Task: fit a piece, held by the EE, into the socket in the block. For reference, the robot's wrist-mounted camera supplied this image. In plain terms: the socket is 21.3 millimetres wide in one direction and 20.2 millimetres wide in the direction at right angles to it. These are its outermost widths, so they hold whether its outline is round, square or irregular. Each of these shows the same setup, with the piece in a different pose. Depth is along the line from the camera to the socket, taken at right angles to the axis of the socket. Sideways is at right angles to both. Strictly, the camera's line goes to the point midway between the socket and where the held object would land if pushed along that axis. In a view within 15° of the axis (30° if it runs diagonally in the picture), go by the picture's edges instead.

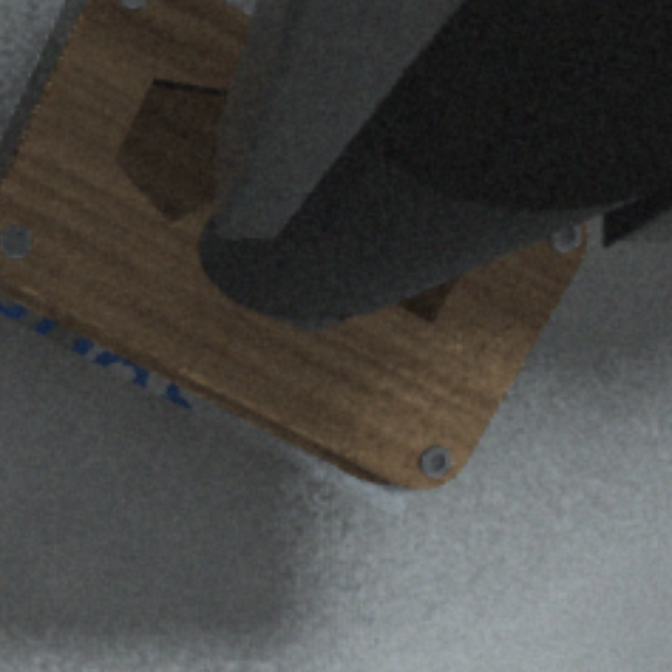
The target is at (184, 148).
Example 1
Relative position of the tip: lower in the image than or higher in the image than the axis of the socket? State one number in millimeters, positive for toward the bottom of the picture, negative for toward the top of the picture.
23.3

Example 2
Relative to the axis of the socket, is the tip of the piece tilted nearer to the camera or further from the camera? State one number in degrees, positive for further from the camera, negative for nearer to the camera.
2.2

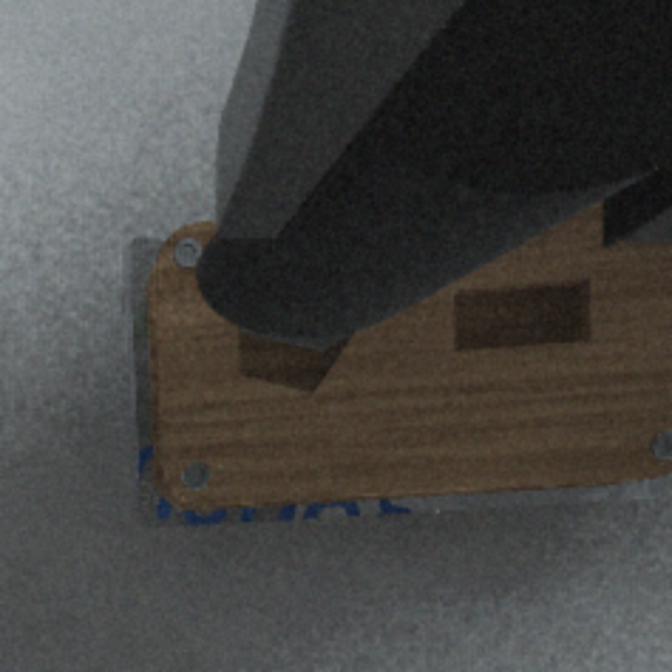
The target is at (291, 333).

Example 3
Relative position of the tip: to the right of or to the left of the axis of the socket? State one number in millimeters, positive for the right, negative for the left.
-6.8
